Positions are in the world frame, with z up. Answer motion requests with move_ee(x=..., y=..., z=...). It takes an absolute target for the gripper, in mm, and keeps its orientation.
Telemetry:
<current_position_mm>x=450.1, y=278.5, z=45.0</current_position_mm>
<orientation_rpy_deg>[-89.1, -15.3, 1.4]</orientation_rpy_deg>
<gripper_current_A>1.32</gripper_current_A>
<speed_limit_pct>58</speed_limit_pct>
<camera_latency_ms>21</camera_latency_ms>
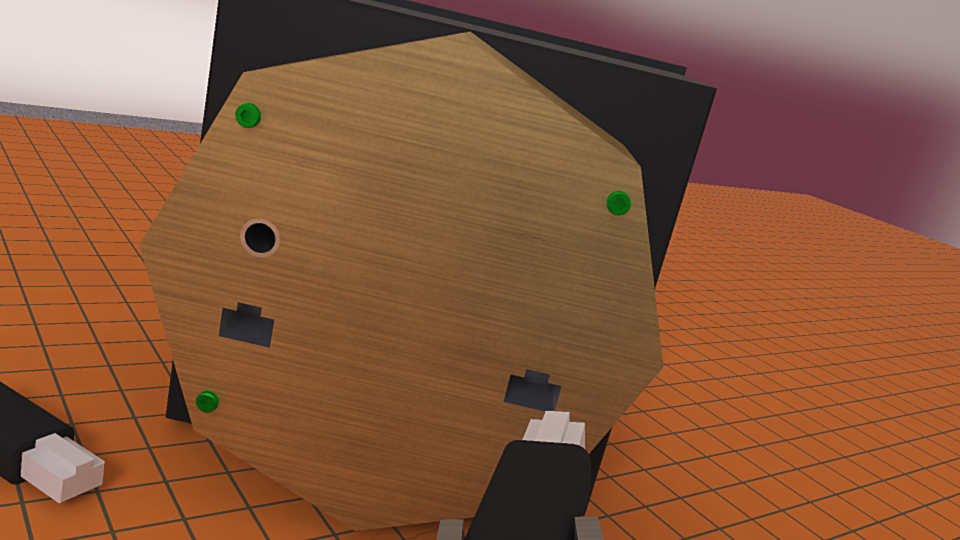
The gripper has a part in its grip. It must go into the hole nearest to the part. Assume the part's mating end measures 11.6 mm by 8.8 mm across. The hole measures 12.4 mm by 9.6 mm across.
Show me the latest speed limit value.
58%

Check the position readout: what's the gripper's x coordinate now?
450.1 mm

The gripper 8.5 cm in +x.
move_ee(x=535.1, y=278.5, z=45.0)
